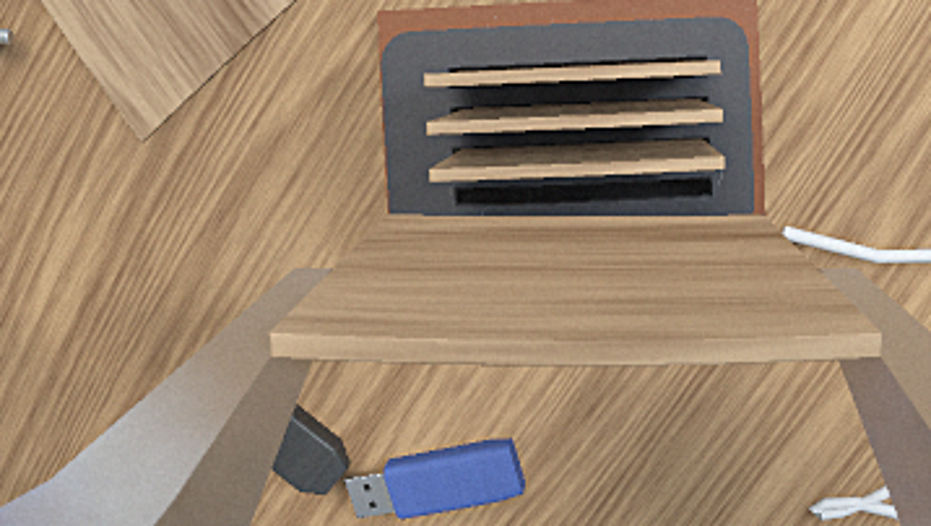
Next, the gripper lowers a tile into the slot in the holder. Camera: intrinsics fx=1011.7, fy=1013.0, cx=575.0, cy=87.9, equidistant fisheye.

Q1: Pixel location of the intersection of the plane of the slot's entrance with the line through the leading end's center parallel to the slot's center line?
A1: [585, 168]
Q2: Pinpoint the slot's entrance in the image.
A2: [582, 192]
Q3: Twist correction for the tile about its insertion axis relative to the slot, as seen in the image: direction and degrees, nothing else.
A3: counterclockwise 3°
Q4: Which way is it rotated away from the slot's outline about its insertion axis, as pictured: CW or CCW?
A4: CW
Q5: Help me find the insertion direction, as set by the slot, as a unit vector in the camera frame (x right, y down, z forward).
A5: [0.03, -0.03, 1.00]
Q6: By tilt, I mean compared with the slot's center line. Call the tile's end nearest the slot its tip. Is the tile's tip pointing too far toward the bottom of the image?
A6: No
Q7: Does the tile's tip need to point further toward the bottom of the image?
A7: Yes
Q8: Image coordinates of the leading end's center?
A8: [575, 224]
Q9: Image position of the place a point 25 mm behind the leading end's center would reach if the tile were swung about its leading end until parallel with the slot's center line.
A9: [569, 256]
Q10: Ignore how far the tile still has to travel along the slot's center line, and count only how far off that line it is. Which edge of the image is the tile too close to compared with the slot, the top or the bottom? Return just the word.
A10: top
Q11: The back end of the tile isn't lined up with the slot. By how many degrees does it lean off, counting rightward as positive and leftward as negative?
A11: +2°
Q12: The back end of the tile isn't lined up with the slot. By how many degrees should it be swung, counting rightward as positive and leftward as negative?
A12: -2°
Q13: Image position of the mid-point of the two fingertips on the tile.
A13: [575, 286]
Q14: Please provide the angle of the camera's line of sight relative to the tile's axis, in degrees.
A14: 11
